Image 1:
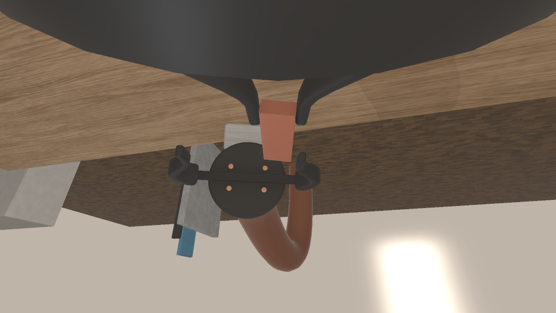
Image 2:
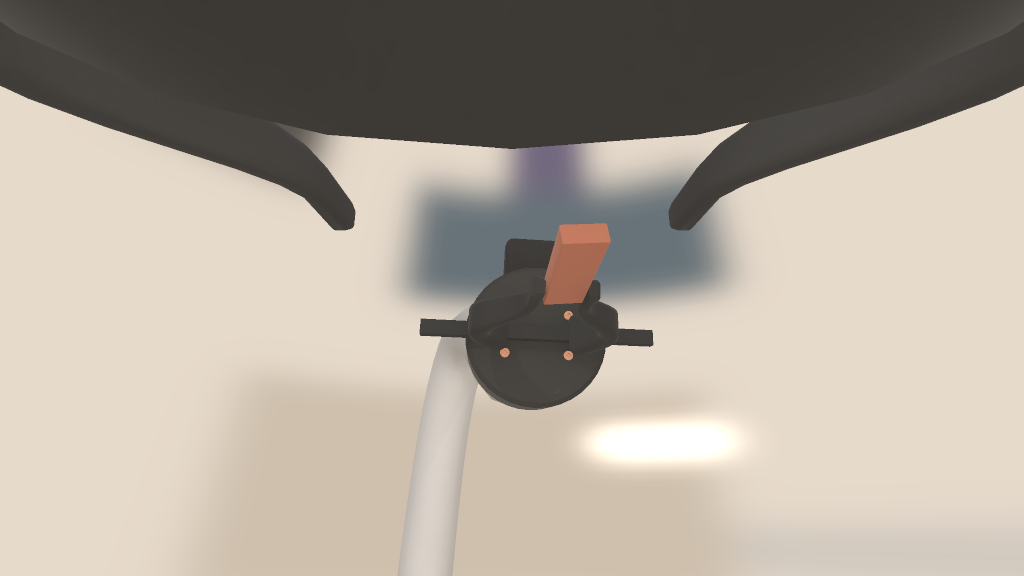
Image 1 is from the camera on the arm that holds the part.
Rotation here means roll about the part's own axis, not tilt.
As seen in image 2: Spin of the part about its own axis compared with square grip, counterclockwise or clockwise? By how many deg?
Counterclockwise, 7°
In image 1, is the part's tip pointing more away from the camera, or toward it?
Away
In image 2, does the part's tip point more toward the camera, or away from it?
Toward
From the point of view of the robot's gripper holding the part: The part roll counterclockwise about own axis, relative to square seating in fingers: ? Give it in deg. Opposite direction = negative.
-7
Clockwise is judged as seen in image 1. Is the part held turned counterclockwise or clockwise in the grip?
Clockwise
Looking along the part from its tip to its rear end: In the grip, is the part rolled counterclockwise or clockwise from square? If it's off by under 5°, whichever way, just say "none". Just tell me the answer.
Counterclockwise
